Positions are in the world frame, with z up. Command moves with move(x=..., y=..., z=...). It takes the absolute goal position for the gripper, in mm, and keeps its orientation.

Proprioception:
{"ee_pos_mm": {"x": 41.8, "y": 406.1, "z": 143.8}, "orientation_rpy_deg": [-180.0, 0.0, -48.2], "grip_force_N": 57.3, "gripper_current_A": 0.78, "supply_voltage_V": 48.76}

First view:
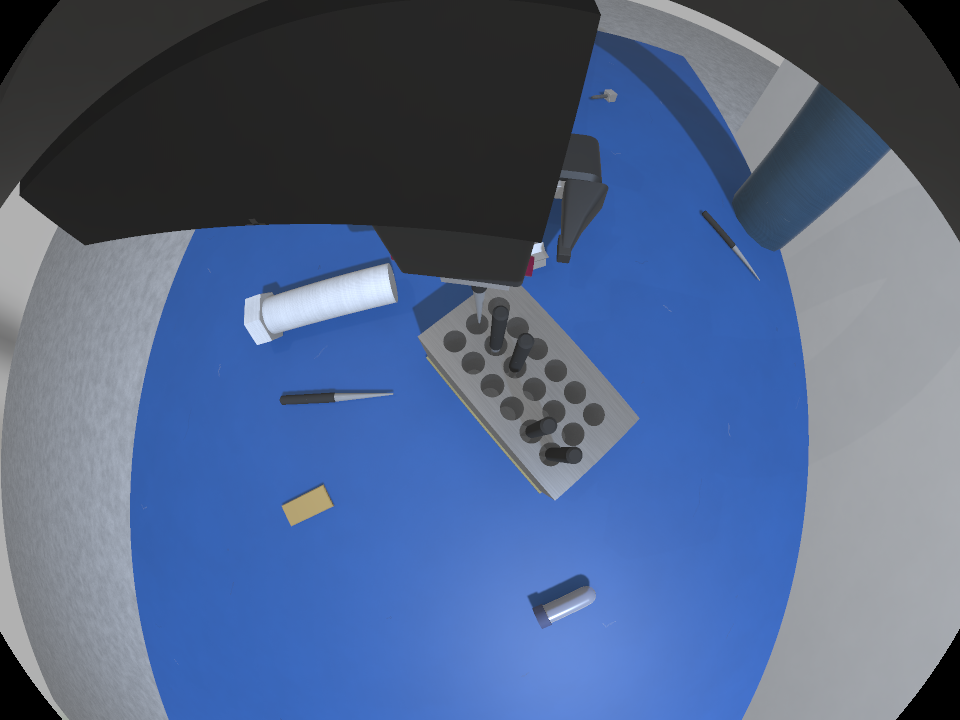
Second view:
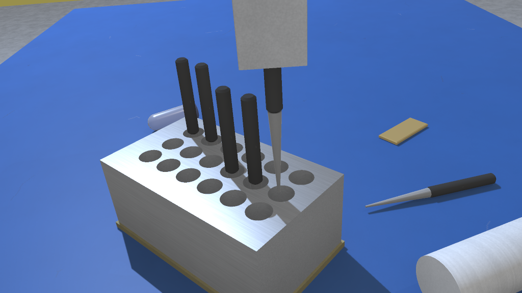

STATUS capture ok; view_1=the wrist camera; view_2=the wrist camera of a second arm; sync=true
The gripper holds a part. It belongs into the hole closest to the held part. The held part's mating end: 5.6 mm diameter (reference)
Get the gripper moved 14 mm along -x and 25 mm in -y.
move(x=27.8, y=381.1, z=143.8)

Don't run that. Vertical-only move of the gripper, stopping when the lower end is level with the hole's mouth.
move(x=41.8, y=406.1, z=142.5)
